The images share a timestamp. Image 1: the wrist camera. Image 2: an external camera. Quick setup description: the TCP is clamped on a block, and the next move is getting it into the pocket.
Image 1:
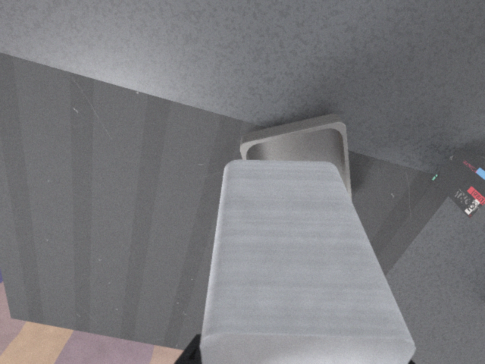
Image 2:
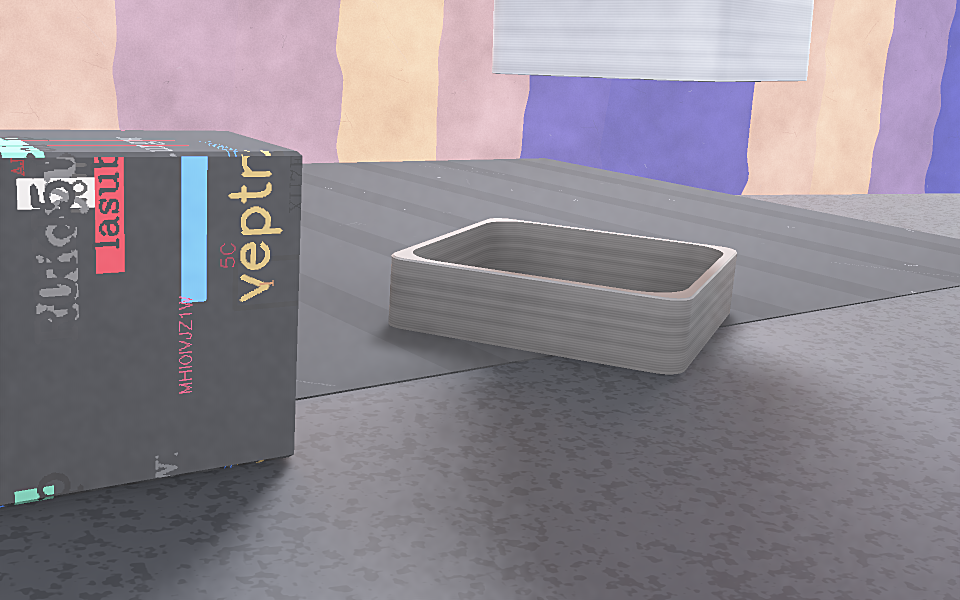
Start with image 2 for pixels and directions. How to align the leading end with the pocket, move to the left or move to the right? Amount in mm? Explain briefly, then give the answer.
Leading end at (651, 77), pocket at (575, 251)
Gap along the axis ≈ 41.5 mm
Pushed straight in, it lands at (634, 247)
Its miss has a component of 58.2 px to the right
Scale that way ≈ 4.14 px/mm
Offset = 58.2 / 4.14 = 14.1 mm
Final answer: 14.1 mm left
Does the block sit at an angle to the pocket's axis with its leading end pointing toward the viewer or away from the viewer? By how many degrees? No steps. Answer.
1° toward
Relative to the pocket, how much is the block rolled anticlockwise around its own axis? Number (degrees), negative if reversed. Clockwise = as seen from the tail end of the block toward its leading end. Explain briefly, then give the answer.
Across its leading end, its midline runs from (548, 73) to (768, 81)
Matched to the pocket, that would run from (535, 73) to (777, 81)
So it's rolled about 15° clockwise
Final answer: -15
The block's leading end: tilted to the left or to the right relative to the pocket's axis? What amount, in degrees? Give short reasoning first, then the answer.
Leading end at (651, 77)
10 mm back along its center line: (654, 34)
If it were straight, that would be at (655, 34)
The difference has a component of 1.9 px to the left
At about 4.27 px/mm, that's 1.9 / 4.27 = 0.4 mm
Its tail end leans asin(0.4 / 10) = 2° that way, so its leading end points to the right
Final answer: 2° right
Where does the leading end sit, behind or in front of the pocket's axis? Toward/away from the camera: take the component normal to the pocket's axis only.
behind
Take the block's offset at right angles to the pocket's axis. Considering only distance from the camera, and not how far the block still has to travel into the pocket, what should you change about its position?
Move it closer to the camera
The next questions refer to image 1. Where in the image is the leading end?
(277, 205)
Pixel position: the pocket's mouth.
(298, 177)
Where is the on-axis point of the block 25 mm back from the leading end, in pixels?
(281, 238)
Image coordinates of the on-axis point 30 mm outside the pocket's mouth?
(304, 203)
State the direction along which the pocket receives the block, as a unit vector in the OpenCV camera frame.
[0.03, -0.53, 0.85]
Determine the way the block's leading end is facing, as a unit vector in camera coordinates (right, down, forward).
[0.02, -0.57, 0.82]
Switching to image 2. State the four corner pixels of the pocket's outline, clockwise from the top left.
(398, 255), (498, 218), (729, 249), (679, 297)
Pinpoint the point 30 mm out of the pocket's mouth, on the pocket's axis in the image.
(586, 125)
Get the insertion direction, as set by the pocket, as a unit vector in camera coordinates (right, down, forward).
[-0.07, 0.97, 0.24]
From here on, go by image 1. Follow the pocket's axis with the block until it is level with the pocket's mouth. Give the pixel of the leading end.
(273, 169)
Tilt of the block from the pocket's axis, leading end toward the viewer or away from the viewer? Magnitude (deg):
3° toward
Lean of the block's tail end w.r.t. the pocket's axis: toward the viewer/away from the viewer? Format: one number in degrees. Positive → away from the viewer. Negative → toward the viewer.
+3
